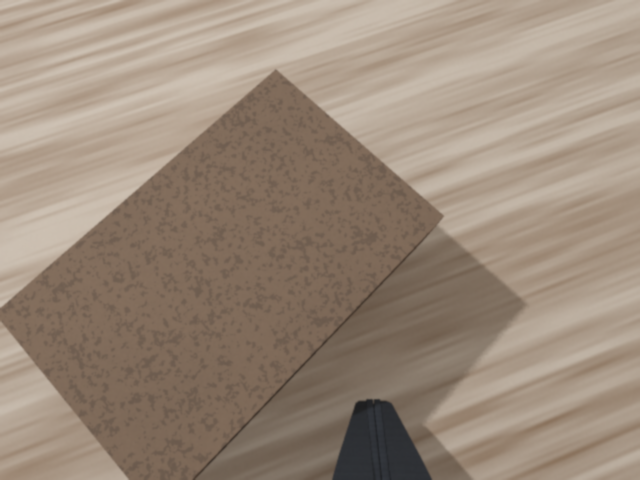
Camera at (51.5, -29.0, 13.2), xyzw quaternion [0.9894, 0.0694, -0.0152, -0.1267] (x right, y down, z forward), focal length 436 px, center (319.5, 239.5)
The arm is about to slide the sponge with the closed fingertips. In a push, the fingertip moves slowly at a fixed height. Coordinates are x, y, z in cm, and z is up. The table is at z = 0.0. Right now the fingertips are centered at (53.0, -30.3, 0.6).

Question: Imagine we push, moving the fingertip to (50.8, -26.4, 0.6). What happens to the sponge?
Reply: It slides, and turns counterclockwise by about 20° (seen from above).

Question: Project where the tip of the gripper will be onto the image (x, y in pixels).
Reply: (314, 258)
